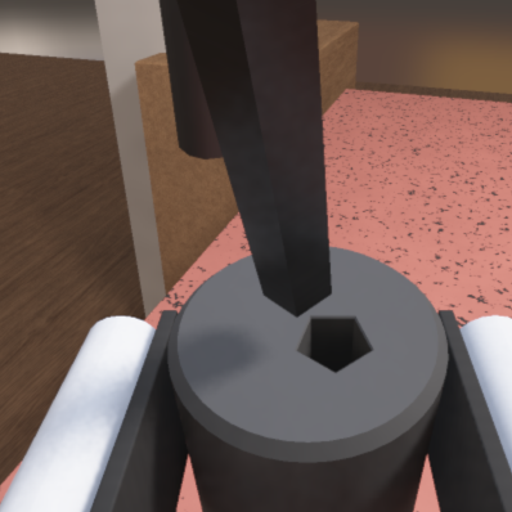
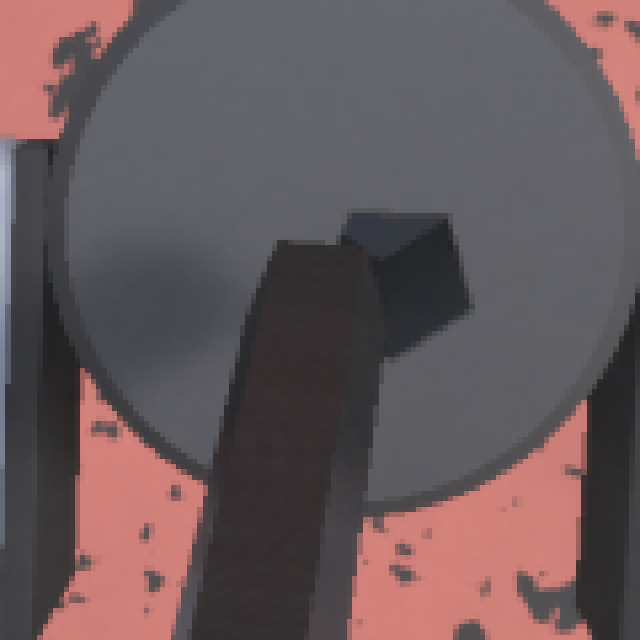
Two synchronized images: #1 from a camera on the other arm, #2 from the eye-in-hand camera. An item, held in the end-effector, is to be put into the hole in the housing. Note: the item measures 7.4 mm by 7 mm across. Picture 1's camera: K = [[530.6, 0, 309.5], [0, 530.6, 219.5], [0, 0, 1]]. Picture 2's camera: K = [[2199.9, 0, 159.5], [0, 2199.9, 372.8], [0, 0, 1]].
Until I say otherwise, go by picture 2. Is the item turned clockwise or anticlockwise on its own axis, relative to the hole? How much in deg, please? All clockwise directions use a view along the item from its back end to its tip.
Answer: Clockwise, 1 degree
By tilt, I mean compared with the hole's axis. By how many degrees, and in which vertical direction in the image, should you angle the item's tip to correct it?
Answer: 20° down
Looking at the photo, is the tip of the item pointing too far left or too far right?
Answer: It's pointing too far right.
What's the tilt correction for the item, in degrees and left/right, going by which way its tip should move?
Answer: 4° left
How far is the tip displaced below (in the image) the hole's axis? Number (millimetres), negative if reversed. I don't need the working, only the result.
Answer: -0.5
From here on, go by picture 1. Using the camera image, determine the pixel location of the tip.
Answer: [297, 284]
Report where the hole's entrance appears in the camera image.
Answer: [333, 340]
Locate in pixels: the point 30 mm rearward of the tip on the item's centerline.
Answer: [260, 61]
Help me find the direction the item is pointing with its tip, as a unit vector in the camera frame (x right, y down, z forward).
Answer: [0.06, 0.56, 0.82]
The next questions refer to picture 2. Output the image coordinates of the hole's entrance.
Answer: [394, 281]
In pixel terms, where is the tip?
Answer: [318, 296]
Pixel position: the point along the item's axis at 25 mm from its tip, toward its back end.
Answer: [266, 585]
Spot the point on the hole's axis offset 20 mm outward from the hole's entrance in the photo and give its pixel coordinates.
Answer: [403, 350]
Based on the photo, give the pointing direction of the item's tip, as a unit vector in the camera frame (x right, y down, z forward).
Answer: [0.15, -0.52, 0.84]
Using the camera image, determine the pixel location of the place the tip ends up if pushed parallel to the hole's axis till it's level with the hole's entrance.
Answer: [320, 271]
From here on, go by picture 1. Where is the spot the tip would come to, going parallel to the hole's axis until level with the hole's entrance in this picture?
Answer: [298, 337]
